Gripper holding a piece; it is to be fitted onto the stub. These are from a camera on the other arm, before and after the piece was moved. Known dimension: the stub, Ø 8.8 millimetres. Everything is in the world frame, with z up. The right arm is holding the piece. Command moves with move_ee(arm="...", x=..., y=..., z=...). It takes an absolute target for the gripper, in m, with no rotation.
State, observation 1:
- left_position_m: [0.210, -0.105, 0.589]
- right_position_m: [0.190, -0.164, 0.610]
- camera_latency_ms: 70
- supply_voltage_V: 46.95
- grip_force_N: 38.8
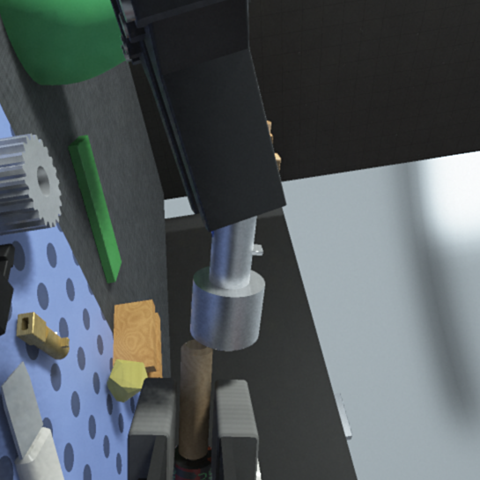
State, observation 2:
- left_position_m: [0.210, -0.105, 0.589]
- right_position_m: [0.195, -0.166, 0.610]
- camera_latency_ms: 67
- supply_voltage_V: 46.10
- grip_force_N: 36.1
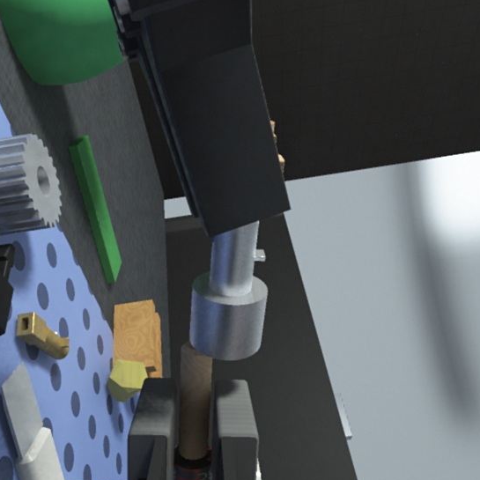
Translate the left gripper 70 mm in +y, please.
move_ee(arm="left", x=0.210, y=-0.035, z=0.589)
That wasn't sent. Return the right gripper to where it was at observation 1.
move_ee(arm="right", x=0.190, y=-0.164, z=0.610)
